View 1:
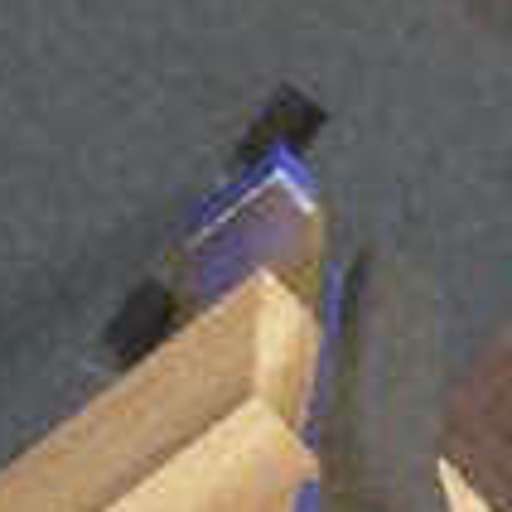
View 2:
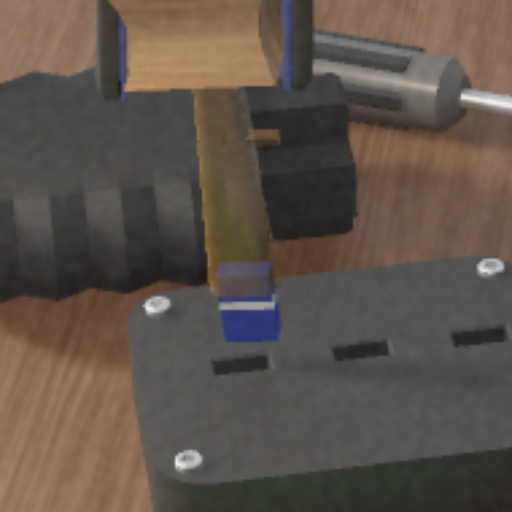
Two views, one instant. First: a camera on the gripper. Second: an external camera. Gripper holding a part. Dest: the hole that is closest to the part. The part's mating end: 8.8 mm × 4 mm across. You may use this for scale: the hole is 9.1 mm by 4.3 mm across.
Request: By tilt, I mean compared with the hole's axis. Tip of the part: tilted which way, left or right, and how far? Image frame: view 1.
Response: 2° to the left
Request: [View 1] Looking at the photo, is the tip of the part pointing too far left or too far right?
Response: It's pointing too far left.
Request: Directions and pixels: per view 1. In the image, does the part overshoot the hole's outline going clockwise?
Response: Yes.
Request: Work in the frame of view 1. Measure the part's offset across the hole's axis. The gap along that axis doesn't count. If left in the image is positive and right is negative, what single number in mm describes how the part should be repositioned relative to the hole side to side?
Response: -0.8 mm
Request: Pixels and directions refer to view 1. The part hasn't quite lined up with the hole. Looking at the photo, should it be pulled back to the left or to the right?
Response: It should be pulled back to the right.
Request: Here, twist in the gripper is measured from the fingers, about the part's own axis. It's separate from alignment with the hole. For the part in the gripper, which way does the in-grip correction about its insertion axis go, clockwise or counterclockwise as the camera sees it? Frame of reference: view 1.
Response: counterclockwise
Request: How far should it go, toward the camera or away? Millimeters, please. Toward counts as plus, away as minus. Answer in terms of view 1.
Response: +2.0 mm
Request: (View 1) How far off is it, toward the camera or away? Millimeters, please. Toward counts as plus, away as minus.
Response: -2.0 mm
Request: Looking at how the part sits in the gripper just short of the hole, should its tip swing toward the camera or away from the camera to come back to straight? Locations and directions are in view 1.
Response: Its tip should swing 4° toward the camera.
